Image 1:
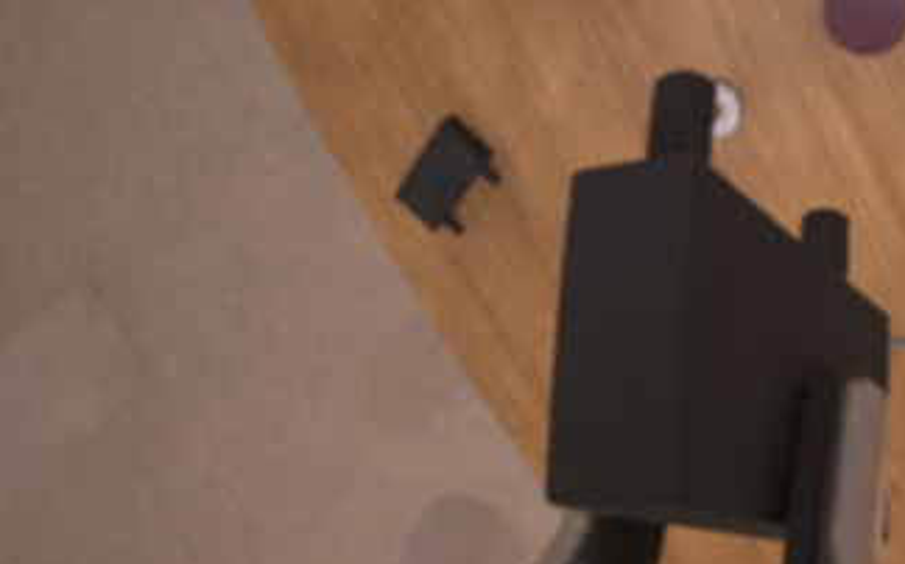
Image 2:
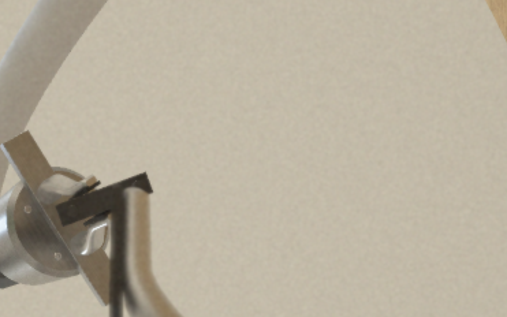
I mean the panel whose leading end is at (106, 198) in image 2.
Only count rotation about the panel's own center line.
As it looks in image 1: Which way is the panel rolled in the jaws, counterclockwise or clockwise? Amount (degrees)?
Counterclockwise, 12°
